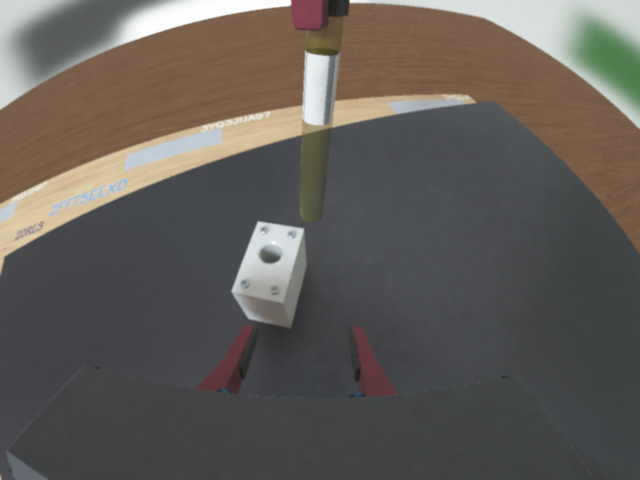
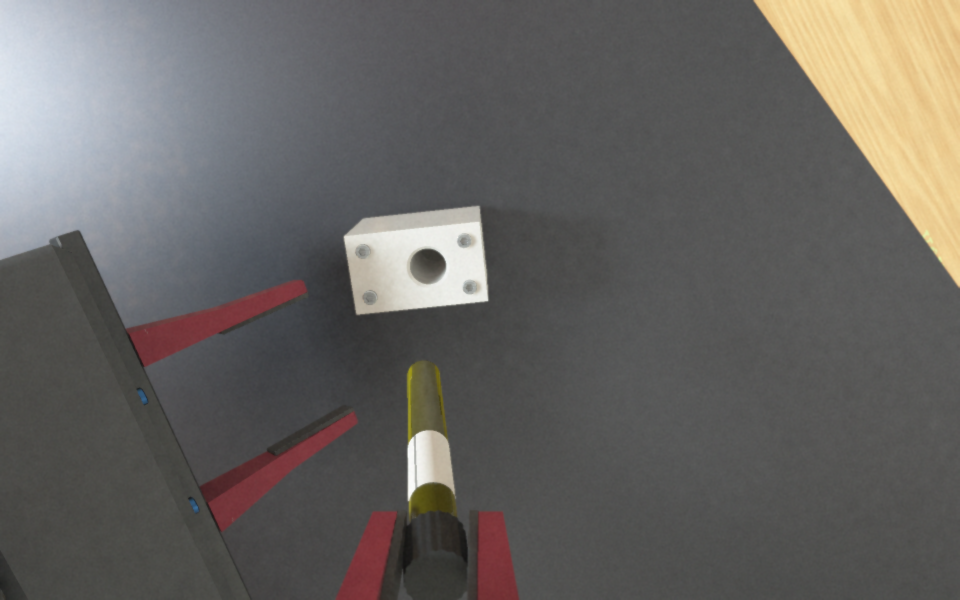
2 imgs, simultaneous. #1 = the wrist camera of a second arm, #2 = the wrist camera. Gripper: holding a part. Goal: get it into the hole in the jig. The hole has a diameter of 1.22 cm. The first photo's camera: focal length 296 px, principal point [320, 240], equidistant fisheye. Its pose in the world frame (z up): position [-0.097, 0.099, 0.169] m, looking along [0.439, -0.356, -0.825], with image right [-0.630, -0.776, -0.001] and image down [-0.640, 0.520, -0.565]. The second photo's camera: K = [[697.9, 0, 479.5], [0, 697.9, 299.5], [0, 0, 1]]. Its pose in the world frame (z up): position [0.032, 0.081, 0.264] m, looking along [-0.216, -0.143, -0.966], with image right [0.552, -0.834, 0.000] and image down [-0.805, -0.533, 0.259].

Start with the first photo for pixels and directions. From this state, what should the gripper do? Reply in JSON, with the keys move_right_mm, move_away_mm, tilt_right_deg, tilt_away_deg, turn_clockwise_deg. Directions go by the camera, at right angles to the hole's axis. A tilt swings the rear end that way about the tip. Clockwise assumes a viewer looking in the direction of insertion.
{"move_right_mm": -20.6, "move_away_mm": 9.8, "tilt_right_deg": -5, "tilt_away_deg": -4, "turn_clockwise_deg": 0}
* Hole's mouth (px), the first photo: [270, 252]
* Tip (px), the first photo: [311, 214]
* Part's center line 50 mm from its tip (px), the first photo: [319, 96]
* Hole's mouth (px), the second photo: [428, 267]
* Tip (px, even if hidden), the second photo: [423, 374]
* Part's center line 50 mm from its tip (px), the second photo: [429, 465]
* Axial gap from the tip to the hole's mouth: 37.9 mm
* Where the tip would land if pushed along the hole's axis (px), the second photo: [432, 333]
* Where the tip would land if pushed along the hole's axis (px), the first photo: [313, 262]
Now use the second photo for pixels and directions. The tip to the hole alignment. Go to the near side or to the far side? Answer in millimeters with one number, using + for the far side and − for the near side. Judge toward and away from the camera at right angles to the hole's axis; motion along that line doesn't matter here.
-21.7
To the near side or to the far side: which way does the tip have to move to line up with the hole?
Near side
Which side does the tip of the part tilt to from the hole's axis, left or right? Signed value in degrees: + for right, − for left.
-6
